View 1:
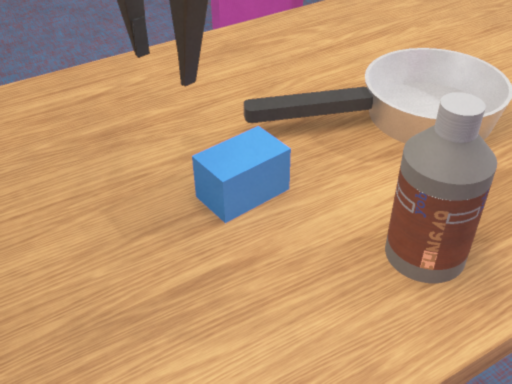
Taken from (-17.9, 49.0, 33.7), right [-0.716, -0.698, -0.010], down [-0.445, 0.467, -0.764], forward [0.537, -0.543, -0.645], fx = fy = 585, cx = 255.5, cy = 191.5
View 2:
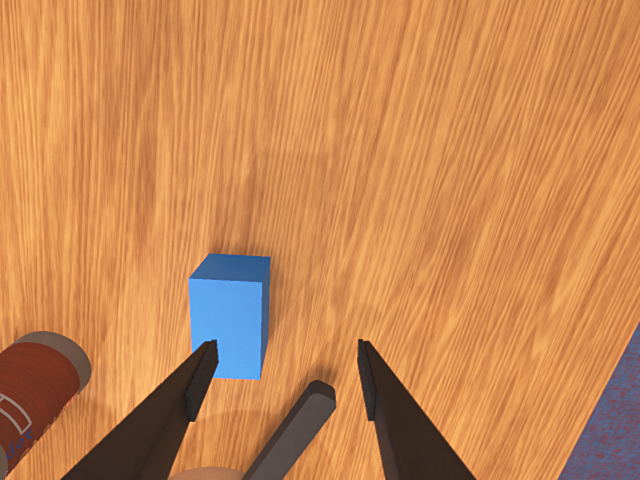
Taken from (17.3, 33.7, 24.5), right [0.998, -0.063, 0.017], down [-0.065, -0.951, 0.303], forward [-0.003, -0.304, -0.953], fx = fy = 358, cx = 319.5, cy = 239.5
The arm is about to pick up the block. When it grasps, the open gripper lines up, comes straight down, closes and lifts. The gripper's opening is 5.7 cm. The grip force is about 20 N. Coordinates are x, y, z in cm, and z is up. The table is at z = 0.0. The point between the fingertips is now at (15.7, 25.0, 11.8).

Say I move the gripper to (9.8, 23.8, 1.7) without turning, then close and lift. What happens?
A finger hits the block on the way in.

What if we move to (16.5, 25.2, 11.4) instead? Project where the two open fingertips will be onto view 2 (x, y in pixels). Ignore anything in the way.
(239, 339) and (375, 339)

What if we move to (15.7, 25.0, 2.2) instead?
(254, 264) and (340, 264)

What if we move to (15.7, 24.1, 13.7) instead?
(209, 400) and (364, 399)

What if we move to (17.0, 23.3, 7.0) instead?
(269, 322) and (372, 322)
